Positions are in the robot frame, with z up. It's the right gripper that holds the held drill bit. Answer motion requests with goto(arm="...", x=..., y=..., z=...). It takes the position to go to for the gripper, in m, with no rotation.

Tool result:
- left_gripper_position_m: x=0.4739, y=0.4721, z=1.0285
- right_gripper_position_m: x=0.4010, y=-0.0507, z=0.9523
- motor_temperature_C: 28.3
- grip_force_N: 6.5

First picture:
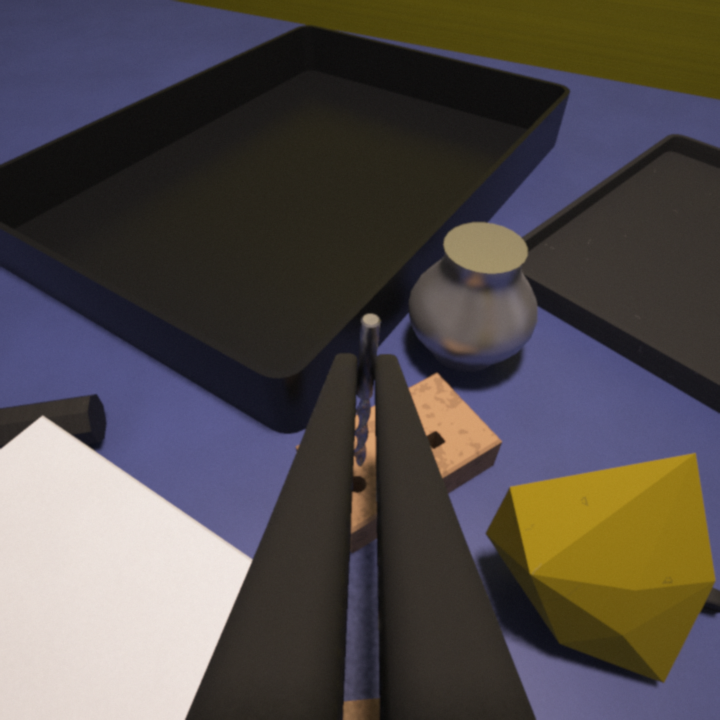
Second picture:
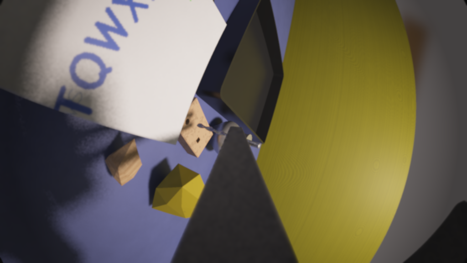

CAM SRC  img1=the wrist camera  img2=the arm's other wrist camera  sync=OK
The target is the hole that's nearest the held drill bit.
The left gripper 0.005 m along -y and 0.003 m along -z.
goto(arm="left", x=0.4739, y=0.4671, z=1.0255)
